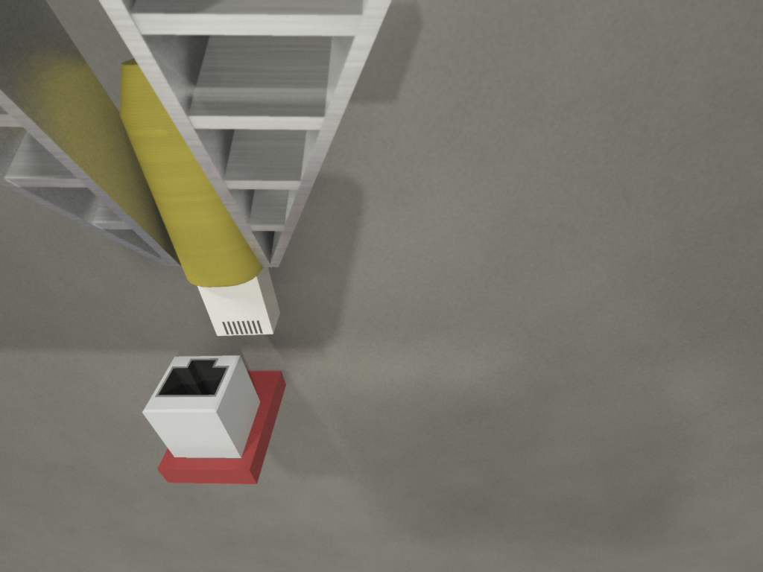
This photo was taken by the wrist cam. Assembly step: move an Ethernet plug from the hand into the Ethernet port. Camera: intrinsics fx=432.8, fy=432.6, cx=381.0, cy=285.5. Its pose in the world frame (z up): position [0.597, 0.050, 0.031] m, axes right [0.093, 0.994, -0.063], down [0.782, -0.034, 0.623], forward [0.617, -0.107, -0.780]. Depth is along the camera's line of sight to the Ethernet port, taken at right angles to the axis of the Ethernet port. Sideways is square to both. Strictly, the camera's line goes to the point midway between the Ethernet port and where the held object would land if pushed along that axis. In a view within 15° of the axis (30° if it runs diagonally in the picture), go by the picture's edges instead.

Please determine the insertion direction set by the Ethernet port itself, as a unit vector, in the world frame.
[1.00, 0.00, 0.00]

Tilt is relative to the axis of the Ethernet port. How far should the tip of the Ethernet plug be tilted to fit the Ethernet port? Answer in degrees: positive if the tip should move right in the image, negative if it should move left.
+2°

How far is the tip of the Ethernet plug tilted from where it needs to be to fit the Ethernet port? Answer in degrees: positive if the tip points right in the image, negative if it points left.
-2°

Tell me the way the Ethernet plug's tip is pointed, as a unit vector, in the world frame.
[1.00, -0.03, 0.03]

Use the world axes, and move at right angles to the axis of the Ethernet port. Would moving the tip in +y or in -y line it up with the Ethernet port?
-y

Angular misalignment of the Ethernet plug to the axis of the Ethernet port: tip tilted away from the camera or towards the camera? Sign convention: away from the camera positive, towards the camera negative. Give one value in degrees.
0

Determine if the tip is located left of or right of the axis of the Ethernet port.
Right

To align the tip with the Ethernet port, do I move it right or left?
Left

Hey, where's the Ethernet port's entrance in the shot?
[193, 381]

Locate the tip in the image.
[249, 324]

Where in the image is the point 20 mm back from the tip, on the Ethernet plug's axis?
[222, 242]

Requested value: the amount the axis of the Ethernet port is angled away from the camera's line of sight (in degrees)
48

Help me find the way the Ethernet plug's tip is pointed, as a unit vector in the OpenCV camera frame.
[0.07, 0.80, 0.60]

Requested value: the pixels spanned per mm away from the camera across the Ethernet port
3.2

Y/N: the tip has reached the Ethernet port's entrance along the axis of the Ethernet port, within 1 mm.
No

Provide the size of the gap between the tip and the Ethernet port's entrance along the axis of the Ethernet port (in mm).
8.7

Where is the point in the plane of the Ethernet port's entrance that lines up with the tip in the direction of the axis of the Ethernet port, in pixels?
[260, 353]

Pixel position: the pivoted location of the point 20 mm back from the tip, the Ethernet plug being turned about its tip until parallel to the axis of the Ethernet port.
[218, 244]
